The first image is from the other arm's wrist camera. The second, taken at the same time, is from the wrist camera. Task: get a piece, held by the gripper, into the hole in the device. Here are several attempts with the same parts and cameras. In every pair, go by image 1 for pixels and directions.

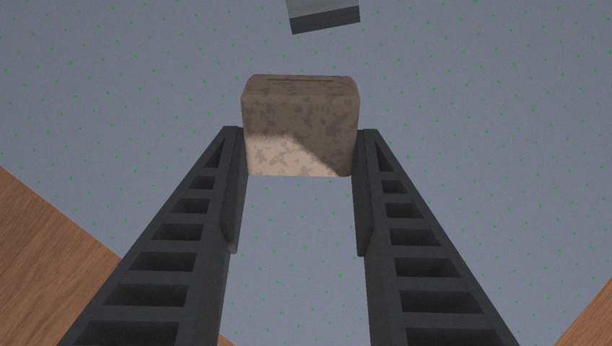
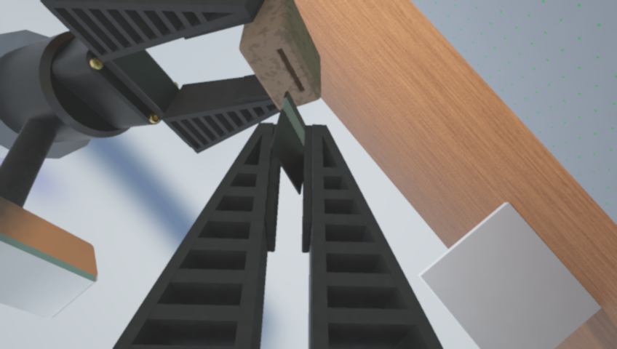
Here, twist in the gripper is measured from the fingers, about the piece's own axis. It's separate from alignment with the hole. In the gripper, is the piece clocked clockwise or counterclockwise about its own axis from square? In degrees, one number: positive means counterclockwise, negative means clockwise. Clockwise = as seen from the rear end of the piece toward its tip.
26

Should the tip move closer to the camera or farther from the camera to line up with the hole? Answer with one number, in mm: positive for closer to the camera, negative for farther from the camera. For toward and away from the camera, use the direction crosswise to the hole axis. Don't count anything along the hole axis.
0.0

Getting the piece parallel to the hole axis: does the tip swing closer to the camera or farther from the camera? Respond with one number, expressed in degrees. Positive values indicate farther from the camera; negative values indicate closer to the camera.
-1
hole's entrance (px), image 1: [300, 79]
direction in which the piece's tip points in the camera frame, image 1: [0.18, 0.80, 0.57]
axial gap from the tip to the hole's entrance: 13.6 mm

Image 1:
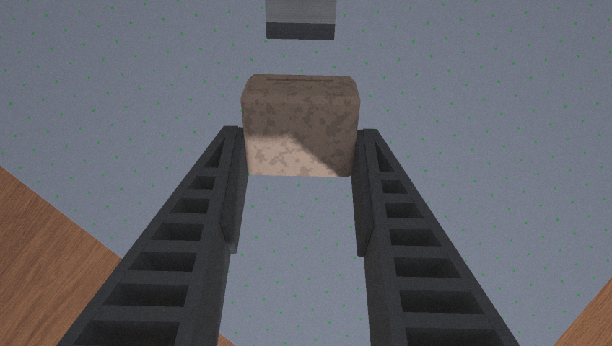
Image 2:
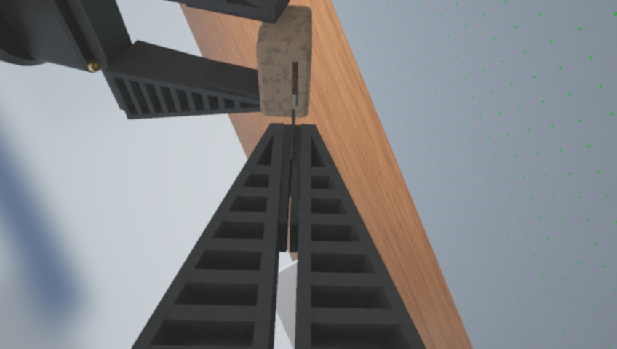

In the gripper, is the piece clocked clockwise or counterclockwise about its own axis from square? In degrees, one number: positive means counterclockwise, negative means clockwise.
0

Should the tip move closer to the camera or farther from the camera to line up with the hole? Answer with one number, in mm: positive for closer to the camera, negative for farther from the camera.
0.0

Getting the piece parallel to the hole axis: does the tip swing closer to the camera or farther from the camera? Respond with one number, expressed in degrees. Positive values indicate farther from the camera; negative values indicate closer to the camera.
0
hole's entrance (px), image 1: [300, 79]
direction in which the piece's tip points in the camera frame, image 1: [-0.02, 0.82, 0.57]
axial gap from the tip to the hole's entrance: 10.8 mm

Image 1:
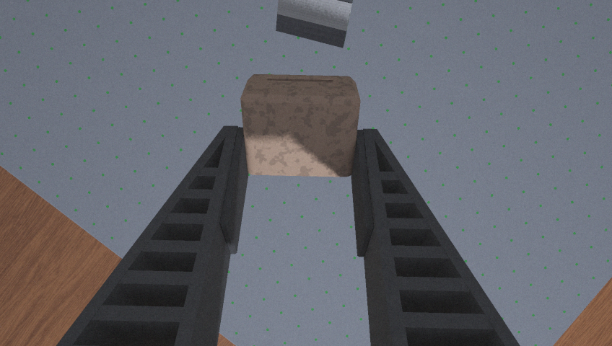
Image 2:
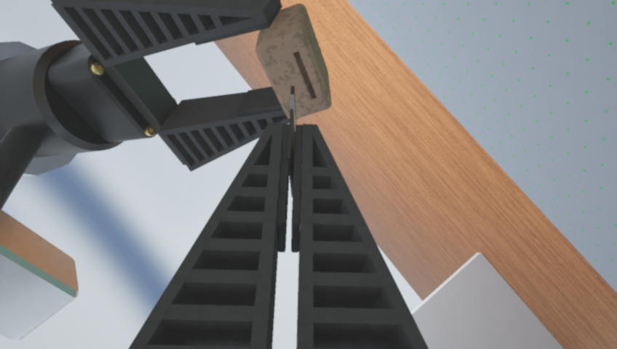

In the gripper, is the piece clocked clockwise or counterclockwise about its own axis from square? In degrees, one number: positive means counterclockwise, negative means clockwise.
3

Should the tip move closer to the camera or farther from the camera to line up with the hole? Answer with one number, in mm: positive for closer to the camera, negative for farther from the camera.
-4.9

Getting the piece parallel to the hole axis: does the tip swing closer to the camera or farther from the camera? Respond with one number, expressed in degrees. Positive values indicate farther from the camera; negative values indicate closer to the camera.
-4
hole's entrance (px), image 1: [300, 79]
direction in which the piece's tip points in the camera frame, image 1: [-0.13, 0.77, 0.62]
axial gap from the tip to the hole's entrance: 12.2 mm

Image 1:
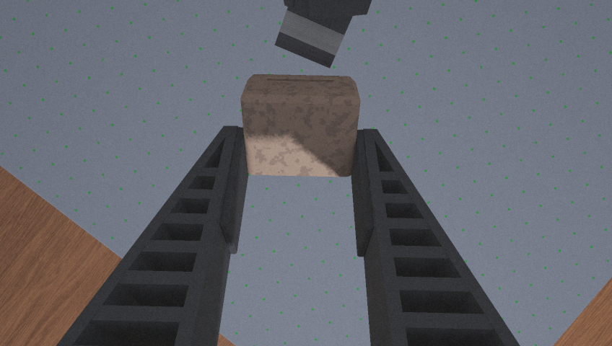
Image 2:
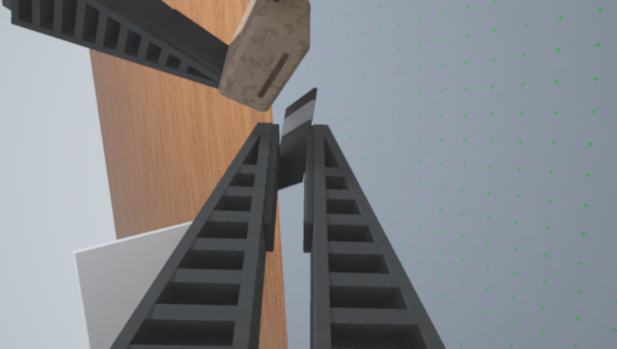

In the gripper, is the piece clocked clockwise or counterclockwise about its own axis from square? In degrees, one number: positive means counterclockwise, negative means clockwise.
-29

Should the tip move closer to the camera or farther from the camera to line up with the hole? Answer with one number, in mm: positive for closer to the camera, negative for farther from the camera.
9.7

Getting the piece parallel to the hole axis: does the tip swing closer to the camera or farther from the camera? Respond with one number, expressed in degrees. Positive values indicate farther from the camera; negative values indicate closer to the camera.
3
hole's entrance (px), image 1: [300, 79]
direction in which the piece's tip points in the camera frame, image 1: [-0.37, 0.79, 0.49]
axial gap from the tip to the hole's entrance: 3.2 mm
